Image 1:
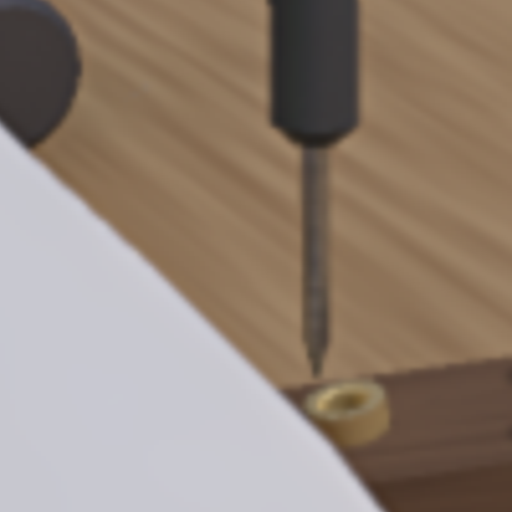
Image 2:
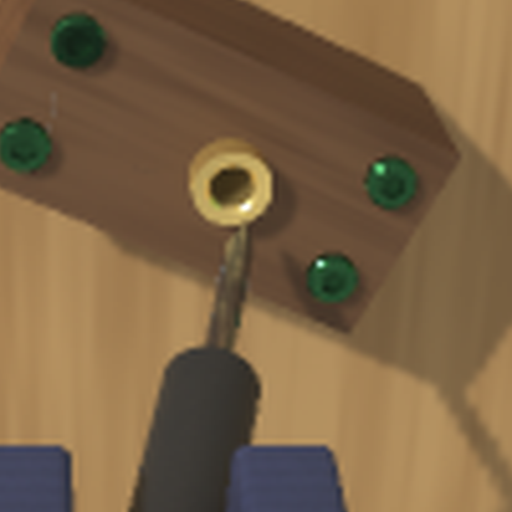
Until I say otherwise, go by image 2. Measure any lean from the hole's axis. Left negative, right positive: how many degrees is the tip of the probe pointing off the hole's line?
14.3°

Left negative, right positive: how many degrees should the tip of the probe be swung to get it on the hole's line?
-14.3°

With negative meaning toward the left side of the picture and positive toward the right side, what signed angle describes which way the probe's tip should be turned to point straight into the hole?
-14.3°

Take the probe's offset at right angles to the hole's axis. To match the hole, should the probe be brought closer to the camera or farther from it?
Closer

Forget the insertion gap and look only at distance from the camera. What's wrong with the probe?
Too far from the camera.
